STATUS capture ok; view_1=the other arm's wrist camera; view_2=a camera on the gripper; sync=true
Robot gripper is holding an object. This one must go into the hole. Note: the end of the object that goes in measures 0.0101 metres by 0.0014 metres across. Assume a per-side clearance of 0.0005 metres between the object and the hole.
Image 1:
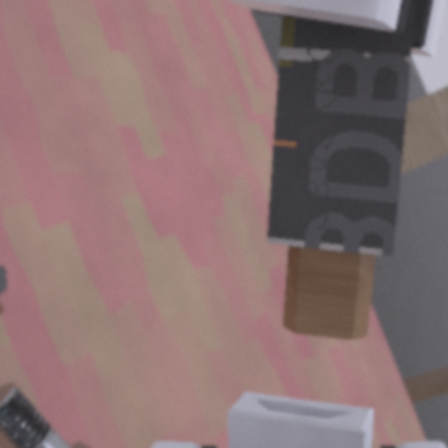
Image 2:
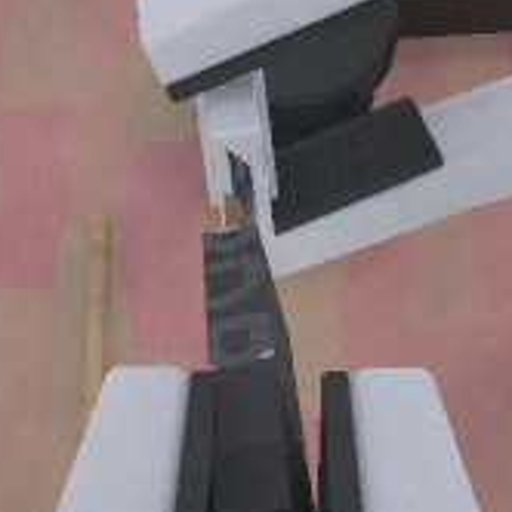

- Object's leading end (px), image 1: (323, 334)
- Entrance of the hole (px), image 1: (301, 409)
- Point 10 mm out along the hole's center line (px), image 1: (302, 333)
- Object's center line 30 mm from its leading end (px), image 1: (345, 73)
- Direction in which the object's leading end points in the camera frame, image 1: [-0.07, 0.98, 0.16]
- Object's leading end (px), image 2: (240, 225)
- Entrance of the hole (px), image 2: (243, 193)
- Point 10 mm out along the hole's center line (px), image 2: (250, 243)
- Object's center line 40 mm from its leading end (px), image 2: (267, 486)
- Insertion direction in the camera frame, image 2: [-0.08, -0.37, 0.93]
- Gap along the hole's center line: 10 mm
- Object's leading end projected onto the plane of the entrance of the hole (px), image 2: (234, 177)
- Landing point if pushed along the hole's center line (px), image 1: (322, 408)

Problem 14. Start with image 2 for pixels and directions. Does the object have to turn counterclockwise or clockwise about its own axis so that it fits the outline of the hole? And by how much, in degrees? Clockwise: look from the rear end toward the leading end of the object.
Clockwise, 7°

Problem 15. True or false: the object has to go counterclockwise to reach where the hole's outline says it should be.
False.

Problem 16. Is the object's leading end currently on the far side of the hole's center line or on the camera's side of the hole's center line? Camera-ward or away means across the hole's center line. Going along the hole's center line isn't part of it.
Camera's side

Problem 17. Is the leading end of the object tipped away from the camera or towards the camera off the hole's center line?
Away

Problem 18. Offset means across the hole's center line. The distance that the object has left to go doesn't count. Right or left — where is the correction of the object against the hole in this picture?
Right

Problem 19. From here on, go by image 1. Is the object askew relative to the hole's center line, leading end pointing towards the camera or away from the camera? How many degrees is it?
0°

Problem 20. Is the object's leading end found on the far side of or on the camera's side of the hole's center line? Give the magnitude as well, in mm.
0 mm
